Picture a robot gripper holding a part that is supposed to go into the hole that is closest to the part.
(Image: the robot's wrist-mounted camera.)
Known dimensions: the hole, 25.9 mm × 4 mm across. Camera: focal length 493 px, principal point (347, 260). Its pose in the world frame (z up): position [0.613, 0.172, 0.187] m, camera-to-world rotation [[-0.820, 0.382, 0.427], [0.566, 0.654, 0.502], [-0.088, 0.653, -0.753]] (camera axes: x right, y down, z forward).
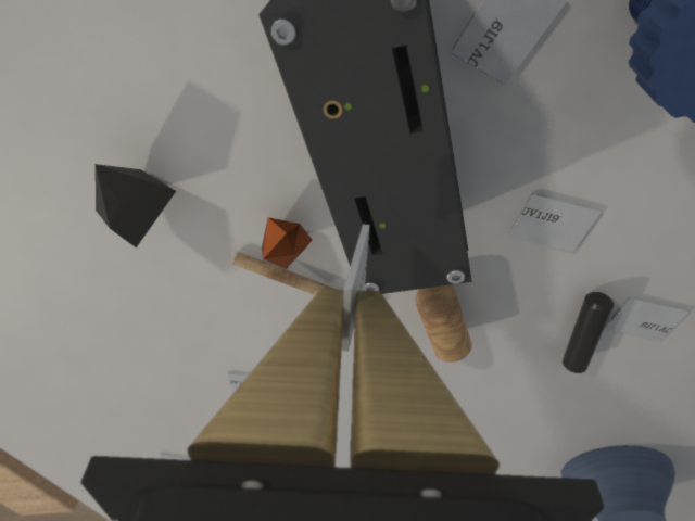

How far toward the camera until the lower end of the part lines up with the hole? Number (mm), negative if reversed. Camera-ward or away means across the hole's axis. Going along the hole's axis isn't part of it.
-1
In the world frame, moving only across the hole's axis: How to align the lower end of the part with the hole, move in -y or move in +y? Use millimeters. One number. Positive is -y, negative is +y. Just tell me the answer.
-1
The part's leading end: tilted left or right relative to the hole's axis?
Right
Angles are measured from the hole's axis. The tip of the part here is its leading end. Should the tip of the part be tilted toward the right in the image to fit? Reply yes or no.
no
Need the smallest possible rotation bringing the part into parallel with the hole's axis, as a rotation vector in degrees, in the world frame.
[-7, -2, 0]
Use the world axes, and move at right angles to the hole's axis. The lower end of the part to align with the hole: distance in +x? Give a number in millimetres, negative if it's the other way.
0
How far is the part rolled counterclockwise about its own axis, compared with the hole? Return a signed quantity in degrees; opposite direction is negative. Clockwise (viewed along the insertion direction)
-17.4
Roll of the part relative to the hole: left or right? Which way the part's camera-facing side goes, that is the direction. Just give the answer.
Right
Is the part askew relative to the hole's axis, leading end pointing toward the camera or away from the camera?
Away
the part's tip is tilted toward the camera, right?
no
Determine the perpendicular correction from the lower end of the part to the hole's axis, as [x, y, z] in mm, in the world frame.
[-0.4, 0.9, 0.0]
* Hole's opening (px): (369, 227)
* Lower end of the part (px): (364, 255)
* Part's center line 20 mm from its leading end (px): (353, 293)
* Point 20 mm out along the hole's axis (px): (365, 264)
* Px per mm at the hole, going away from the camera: 2.3
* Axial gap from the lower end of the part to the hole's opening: 16 mm
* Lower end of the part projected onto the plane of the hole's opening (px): (366, 225)
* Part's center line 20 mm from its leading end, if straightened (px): (359, 298)
